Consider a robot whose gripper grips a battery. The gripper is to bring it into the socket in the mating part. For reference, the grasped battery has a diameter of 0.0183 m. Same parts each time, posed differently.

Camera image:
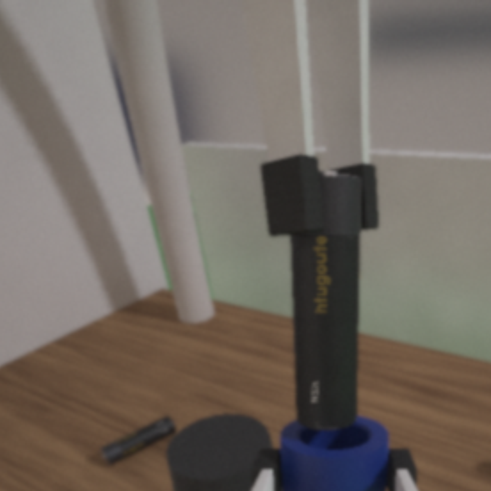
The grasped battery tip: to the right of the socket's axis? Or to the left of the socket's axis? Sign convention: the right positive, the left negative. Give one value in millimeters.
-2.3

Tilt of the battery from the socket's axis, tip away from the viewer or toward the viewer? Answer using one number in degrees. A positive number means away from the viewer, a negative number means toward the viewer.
0

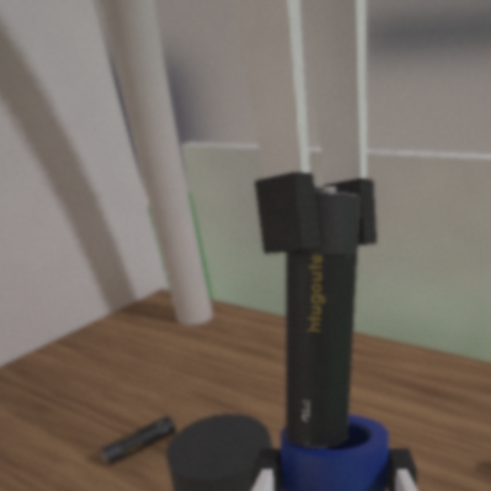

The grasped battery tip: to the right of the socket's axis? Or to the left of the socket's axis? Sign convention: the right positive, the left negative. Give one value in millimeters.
-5.3

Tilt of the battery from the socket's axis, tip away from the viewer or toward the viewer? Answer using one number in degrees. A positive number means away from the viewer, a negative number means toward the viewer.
+1

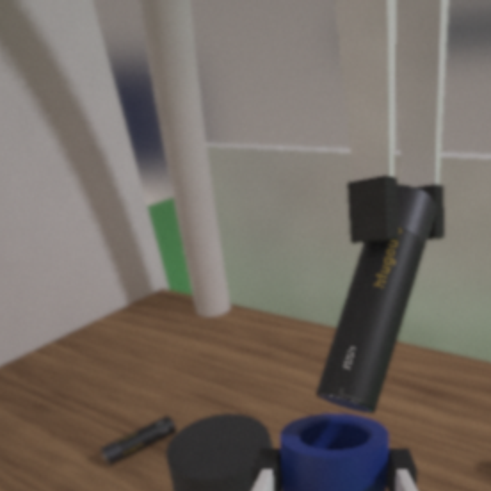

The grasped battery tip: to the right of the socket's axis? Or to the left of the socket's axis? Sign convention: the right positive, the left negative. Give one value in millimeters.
+3.1

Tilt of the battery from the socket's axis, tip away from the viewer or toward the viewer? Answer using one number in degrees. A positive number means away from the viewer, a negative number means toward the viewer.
-29

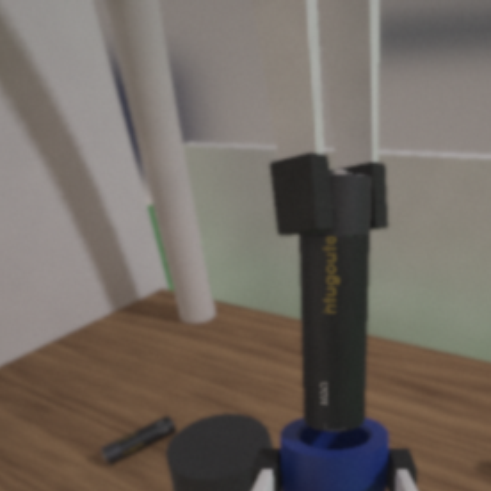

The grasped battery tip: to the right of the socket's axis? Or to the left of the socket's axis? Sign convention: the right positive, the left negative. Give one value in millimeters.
0.0

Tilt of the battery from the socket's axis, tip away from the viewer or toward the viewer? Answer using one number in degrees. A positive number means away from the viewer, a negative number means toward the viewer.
0

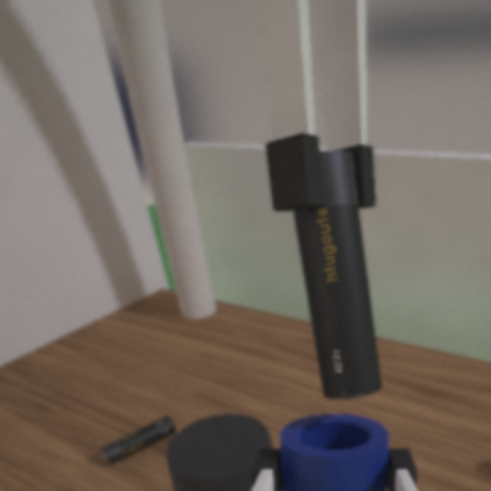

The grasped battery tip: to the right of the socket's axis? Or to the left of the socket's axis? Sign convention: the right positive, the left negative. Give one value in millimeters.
+5.5

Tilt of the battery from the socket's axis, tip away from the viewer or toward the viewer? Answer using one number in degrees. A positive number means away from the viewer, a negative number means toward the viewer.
-6

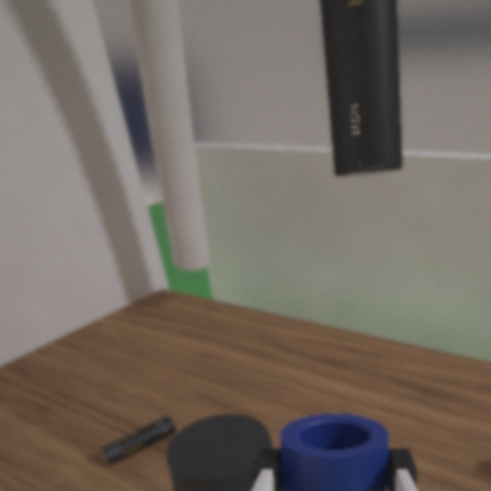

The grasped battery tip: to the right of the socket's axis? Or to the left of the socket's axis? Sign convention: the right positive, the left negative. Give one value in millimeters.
+8.7

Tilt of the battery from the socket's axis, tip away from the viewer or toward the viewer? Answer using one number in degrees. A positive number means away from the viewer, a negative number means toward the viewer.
+1
